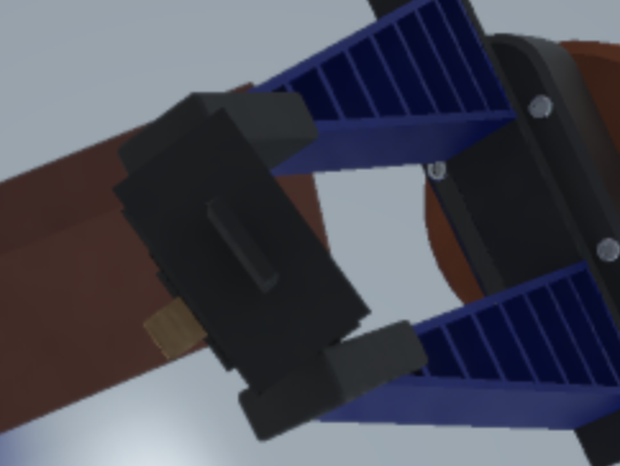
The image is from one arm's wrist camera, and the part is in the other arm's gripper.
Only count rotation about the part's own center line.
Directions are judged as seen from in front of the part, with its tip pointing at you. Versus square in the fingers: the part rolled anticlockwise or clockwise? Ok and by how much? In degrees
10° anticlockwise

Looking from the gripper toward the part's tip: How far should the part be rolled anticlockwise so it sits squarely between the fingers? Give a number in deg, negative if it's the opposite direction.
10
